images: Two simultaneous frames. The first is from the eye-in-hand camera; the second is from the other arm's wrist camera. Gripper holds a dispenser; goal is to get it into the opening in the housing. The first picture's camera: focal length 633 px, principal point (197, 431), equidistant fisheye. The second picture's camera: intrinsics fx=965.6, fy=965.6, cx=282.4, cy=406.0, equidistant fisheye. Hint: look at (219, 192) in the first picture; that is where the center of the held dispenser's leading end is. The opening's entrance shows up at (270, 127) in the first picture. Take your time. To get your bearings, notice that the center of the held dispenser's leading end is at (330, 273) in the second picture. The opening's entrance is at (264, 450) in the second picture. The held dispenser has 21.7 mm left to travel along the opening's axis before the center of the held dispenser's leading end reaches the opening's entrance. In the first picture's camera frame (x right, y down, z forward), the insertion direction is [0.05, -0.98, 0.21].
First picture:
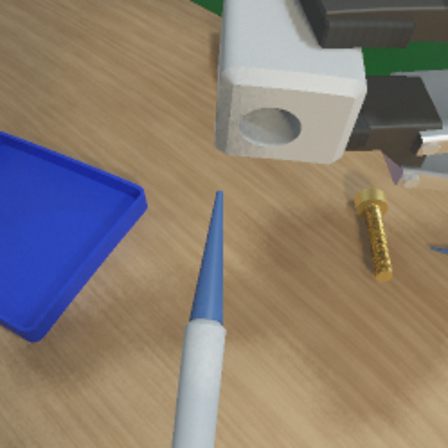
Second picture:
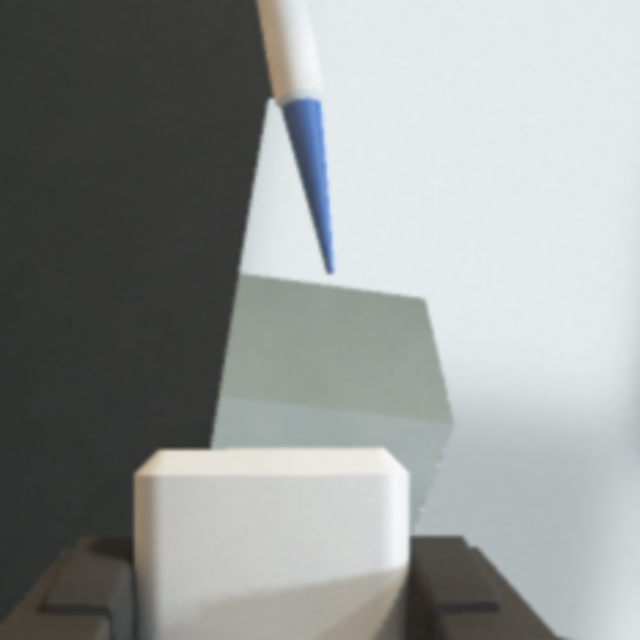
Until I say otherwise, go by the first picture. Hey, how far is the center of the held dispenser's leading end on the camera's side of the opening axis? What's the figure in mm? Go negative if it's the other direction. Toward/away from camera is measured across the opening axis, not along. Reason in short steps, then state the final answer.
The first picture: tip at (219, 192), opening at (270, 127)
The second picture: tip at (330, 273), opening at (264, 450)
Let g be the gap along the axis, d the offset away from the first picture's camera, and s the offset to the right in the first picture
s ≈ -8.8 mm
In the first picture it looks 10.8 mm out along the axis: 0.77 g + 0.64 d + 0.03 s = 10.8
In the second picture it looks 8.2 mm across the axis (right is positive): -1.0 d + 0.08 s = 8.2
Solving: g = 21.8 mm, d = -8.9 mm
=> 8.9
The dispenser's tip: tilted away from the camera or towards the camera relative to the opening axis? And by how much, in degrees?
8° towards
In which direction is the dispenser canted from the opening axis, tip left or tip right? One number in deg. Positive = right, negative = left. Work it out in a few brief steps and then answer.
Tip at (219, 192)
30 mm back along its center line: (200, 369)
If it were straight, that would be at (212, 362)
The difference has a component of 13.2 px left
At about 6.63 px/mm, that's 13.2 / 6.63 = 2.0 mm
Its tail end leans asin(2.0 / 30) = 4° that way, so its tip points right
=> 4
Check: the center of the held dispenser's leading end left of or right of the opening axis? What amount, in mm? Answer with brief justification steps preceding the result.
Tip at (219, 192), opening at (270, 127)
Gap along the axis ≈ 21.7 mm
Pushed straight in, it lands at (223, 96)
Its miss has a component of 47.0 px left
Scale that way ≈ 5.36 px/mm
Offset = 47.0 / 5.36 = 8.8 mm
=> 8.8 mm left
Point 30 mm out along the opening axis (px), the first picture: (270, 261)
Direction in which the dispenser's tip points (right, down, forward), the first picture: [0.10, -0.99, 0.06]
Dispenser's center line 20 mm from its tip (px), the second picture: (304, 124)
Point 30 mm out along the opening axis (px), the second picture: (263, 187)
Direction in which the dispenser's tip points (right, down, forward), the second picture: [0.16, 0.98, -0.10]
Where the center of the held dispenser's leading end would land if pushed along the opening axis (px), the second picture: (332, 451)
